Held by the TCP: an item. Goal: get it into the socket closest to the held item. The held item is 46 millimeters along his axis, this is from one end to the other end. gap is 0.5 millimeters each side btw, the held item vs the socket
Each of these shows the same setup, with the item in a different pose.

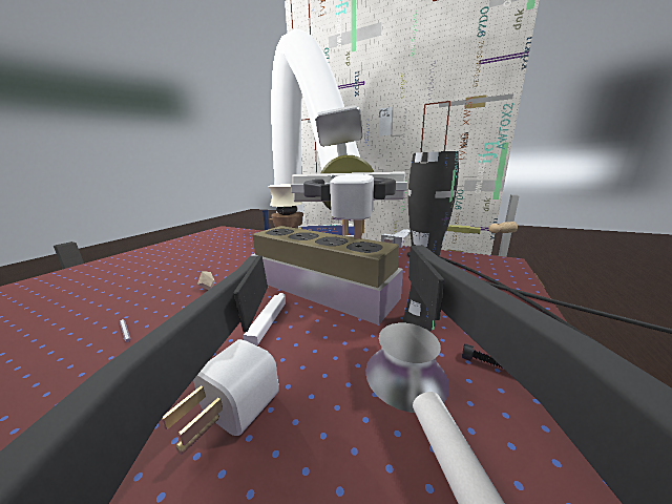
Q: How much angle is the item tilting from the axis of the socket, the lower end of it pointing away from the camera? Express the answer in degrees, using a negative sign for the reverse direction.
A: 6
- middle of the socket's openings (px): (364, 246)

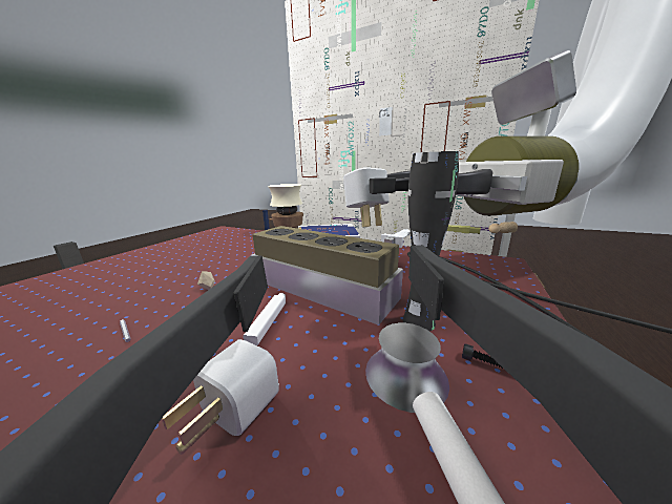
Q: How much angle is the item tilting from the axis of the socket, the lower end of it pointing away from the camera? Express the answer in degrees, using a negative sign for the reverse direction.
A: -15
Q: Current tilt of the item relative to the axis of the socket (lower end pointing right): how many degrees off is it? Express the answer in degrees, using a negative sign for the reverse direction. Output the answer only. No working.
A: 6
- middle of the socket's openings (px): (364, 246)

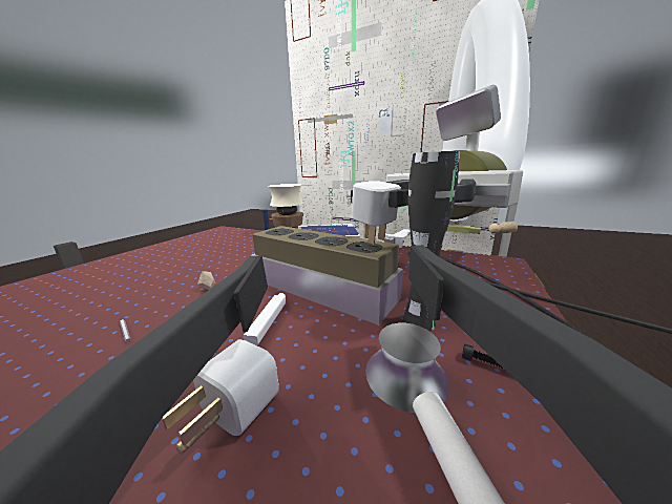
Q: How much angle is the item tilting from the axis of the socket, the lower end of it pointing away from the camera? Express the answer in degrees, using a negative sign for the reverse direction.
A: 6
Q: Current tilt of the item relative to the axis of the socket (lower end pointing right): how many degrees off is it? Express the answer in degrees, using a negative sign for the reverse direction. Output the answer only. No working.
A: -4
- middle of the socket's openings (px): (364, 246)

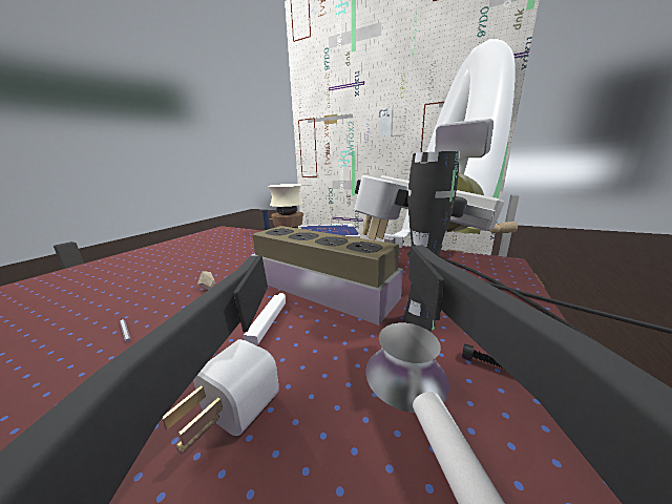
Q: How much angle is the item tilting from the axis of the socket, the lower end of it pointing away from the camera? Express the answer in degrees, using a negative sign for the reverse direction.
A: -3
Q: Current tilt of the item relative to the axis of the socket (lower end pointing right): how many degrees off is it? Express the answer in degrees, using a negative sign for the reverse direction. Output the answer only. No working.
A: -13
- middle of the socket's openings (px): (364, 246)

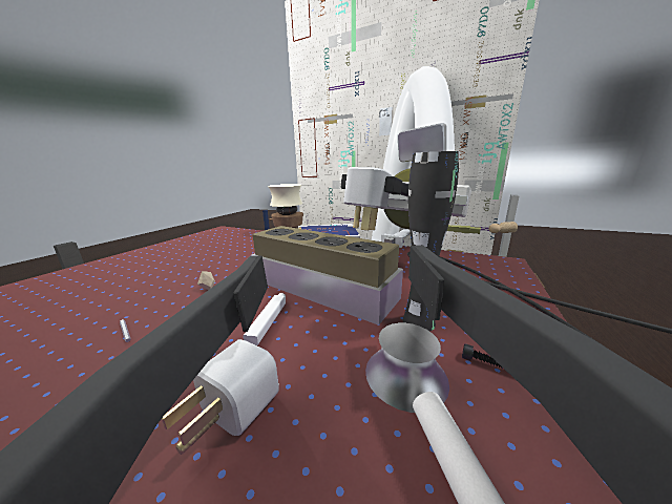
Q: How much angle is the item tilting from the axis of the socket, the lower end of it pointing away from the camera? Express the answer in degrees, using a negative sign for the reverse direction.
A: -10
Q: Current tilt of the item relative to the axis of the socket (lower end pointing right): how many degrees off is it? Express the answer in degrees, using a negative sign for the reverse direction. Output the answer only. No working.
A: -7
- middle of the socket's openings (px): (364, 246)

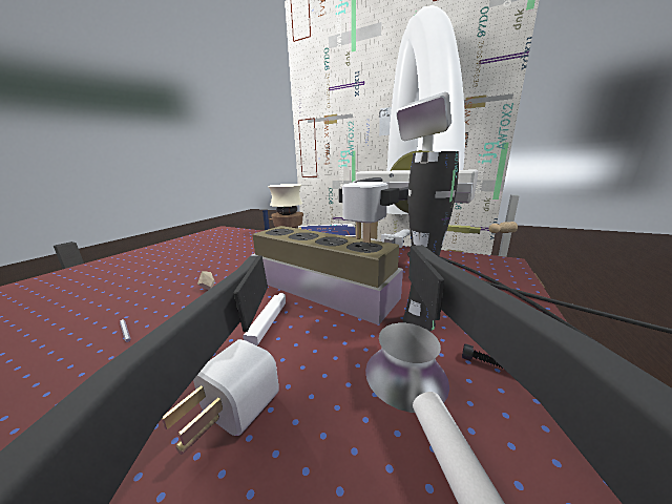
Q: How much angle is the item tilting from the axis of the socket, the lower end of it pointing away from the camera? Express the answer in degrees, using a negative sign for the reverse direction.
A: 0
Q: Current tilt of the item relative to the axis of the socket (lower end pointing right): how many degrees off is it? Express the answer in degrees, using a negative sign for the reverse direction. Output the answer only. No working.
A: 0
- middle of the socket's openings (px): (364, 246)

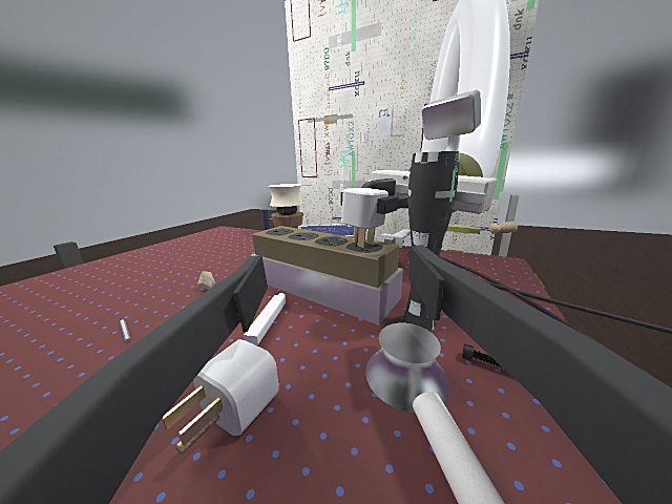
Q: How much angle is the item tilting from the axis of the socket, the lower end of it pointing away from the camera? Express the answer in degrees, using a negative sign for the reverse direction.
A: 1
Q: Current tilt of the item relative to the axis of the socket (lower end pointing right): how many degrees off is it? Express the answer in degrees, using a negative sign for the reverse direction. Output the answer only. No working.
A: -5
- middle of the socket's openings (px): (364, 246)

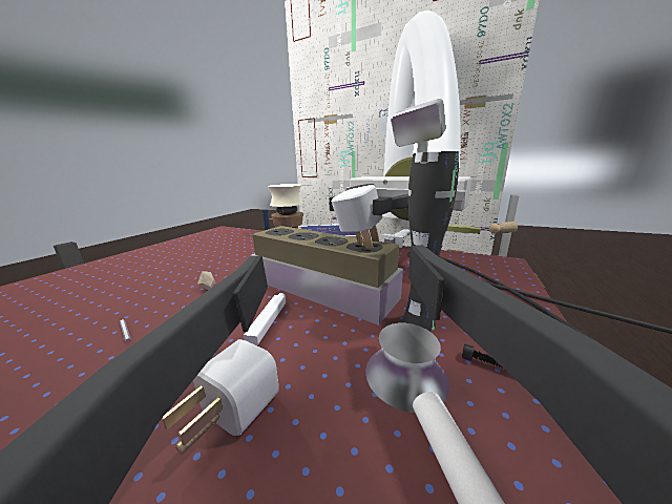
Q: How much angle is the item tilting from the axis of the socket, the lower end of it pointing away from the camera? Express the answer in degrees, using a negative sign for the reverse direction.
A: 4
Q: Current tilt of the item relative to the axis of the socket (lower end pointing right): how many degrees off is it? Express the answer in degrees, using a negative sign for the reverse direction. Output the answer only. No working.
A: 15
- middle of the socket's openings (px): (364, 246)
